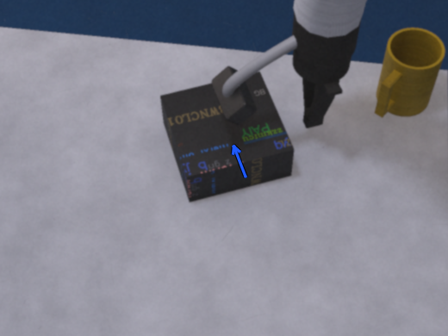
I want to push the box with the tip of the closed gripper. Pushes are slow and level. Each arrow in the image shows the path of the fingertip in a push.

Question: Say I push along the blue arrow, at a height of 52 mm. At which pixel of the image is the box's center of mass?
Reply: [225, 135]

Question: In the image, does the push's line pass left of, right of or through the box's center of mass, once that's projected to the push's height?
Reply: Through it

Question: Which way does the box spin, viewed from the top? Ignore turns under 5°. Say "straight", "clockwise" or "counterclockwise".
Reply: straight
